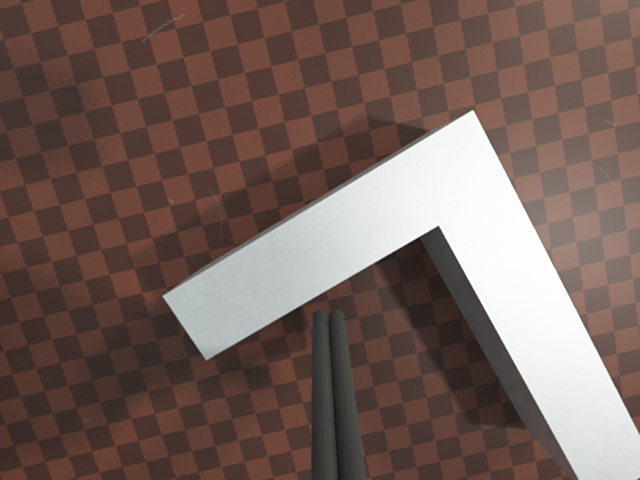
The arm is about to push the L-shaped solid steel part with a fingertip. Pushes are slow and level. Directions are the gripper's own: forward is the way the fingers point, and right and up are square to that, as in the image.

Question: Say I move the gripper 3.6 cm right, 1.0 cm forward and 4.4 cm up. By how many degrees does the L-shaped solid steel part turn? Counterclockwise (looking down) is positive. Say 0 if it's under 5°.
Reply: -17
